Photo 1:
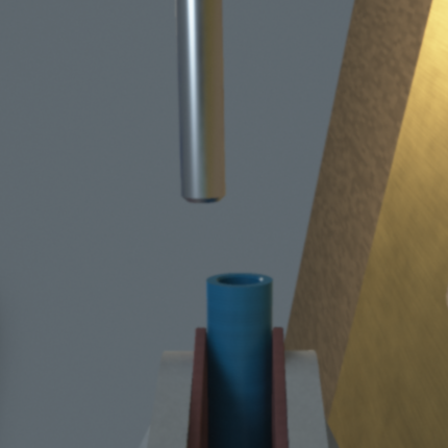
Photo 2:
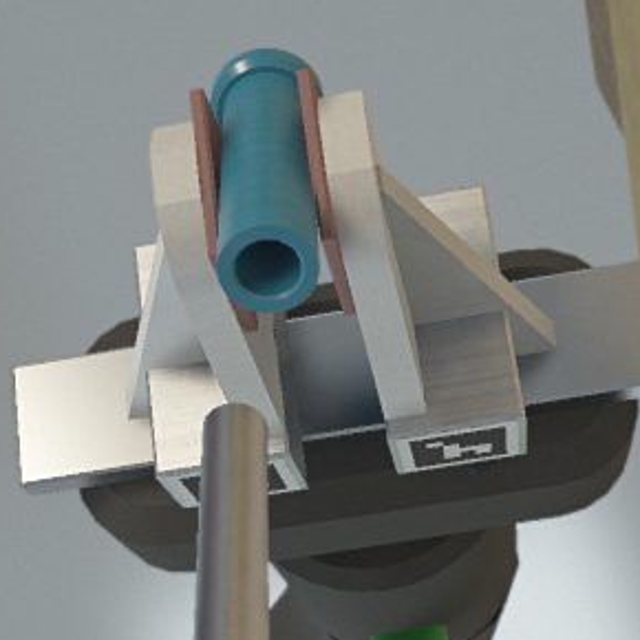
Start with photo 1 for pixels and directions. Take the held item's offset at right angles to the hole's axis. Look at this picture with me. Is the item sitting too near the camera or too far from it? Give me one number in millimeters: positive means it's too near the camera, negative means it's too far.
+7 mm

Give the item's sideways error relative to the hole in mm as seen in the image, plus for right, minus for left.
-5 mm

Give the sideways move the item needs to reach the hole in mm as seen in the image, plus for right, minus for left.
+5 mm

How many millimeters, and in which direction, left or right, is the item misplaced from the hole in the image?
5 mm, left

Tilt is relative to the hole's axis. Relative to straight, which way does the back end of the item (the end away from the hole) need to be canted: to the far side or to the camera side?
Far side
